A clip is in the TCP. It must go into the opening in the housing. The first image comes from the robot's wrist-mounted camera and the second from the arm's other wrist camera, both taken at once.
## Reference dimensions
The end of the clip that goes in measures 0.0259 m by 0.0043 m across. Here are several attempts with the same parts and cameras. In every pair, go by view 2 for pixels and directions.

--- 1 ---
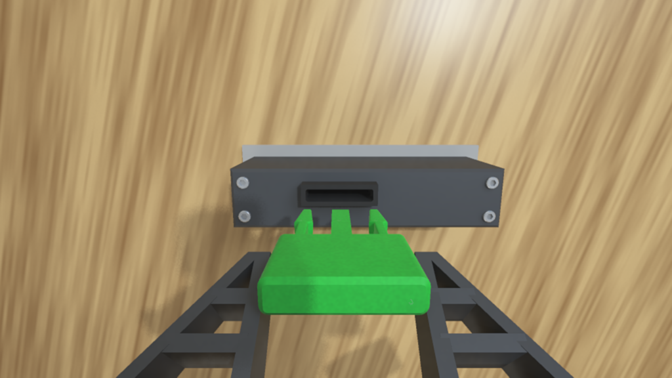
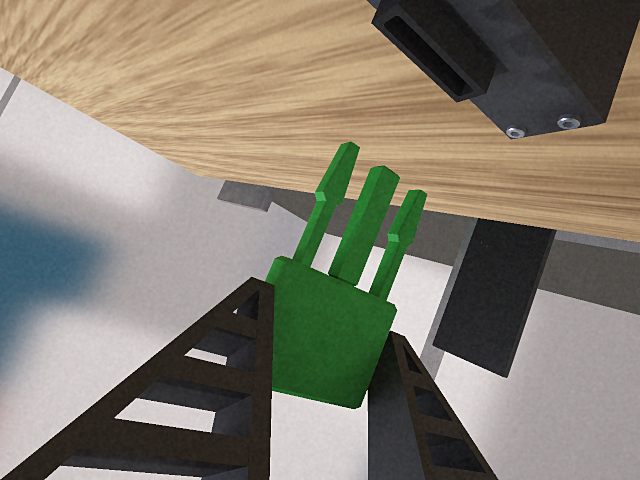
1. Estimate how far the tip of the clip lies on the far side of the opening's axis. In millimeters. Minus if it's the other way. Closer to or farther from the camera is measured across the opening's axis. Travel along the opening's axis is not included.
0.0

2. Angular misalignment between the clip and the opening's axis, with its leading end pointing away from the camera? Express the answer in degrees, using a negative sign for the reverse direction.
0

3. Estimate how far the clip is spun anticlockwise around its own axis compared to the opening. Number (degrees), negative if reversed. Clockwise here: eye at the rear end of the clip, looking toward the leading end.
0

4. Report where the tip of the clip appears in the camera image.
(386, 170)

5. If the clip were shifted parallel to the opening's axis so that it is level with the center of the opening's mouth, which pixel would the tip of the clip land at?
(430, 59)

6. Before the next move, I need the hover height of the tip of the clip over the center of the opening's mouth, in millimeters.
28.0

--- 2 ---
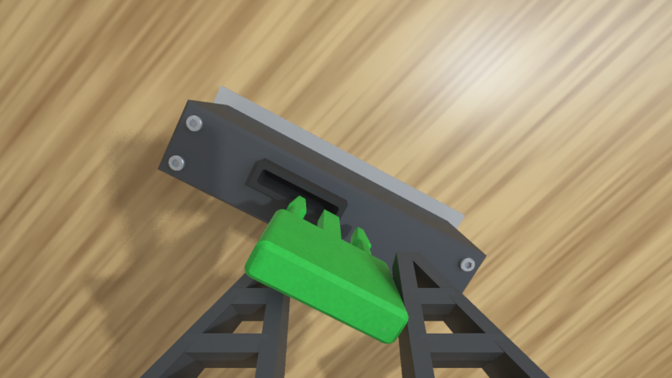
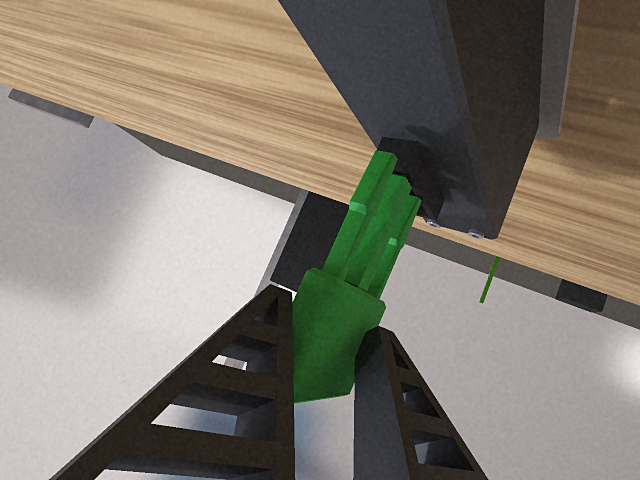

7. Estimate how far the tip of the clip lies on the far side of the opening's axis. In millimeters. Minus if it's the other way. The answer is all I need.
-11.5

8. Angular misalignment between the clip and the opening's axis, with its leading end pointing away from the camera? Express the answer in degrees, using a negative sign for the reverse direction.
0

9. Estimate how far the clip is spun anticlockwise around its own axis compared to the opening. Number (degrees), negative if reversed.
-1

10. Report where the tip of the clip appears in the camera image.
(400, 178)

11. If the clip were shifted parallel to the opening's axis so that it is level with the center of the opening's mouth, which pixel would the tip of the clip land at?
(402, 175)

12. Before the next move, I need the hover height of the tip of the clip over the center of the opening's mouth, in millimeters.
0.7

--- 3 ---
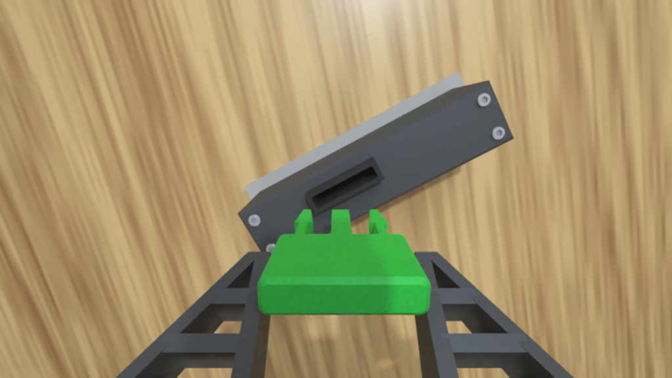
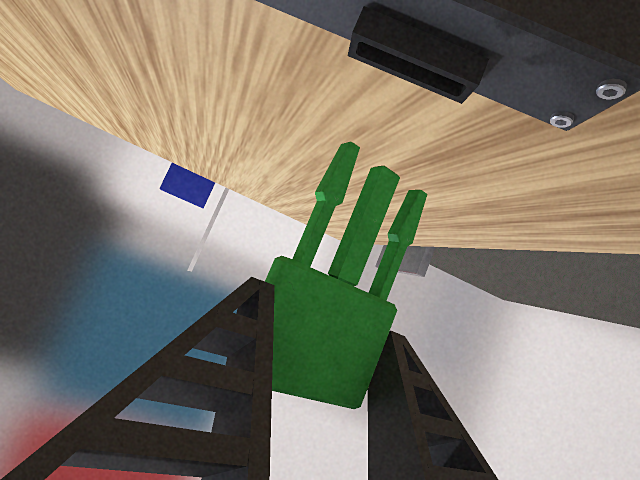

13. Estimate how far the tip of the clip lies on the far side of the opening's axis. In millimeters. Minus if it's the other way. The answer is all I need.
-2.2

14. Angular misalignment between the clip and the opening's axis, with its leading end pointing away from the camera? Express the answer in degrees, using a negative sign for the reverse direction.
0

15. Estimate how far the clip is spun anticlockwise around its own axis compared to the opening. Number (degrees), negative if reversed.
-28

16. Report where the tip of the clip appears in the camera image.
(386, 170)

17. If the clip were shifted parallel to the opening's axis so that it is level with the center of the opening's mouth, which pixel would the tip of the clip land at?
(427, 69)

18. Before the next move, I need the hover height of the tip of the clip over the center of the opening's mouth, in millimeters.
25.5
